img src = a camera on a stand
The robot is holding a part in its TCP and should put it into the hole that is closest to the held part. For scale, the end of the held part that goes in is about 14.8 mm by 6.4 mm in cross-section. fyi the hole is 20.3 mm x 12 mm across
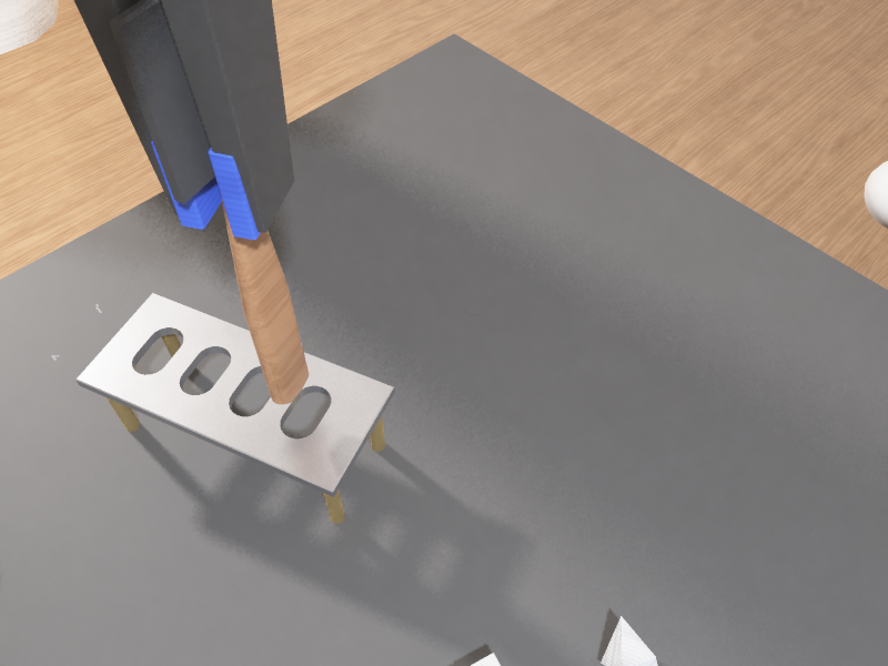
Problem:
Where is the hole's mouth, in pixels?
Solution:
(306, 411)
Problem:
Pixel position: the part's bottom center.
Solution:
(292, 392)
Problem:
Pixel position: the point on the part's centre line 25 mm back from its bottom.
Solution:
(278, 344)
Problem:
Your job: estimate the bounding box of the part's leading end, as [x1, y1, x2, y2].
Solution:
[281, 381, 303, 403]
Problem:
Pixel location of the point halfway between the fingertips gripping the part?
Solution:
(237, 202)
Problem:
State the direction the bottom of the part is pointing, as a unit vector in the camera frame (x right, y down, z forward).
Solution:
[-0.01, 0.60, 0.80]
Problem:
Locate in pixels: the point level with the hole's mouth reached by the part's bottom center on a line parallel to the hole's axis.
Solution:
(297, 411)
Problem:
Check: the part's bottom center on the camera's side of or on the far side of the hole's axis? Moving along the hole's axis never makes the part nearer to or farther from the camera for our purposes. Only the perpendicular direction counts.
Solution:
far side
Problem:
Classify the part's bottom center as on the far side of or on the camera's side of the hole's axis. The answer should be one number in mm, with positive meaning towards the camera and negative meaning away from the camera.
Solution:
-1.0
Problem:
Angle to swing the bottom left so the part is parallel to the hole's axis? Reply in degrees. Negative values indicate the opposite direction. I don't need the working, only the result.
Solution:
0
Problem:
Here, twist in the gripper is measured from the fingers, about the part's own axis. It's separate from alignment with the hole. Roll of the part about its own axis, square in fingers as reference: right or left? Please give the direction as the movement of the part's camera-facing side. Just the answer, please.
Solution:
left
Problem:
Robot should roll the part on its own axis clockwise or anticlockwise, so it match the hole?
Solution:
anticlockwise
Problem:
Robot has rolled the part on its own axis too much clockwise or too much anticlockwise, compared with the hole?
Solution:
clockwise
